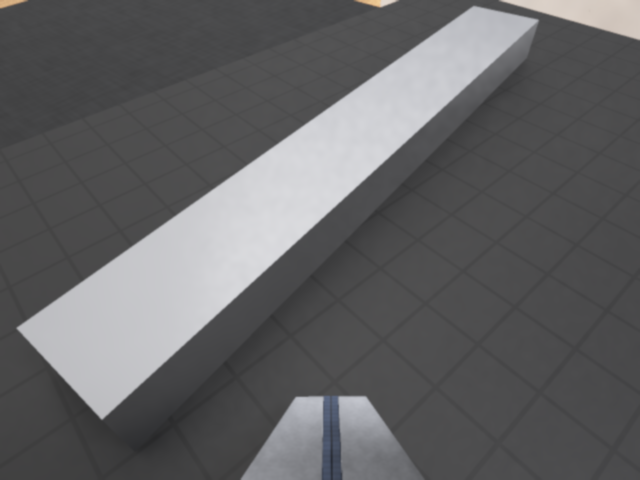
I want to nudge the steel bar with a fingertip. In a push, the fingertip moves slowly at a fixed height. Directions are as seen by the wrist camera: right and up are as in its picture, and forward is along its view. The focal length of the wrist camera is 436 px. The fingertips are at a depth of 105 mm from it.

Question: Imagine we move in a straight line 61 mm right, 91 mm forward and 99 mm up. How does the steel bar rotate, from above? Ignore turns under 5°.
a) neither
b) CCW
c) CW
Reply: a
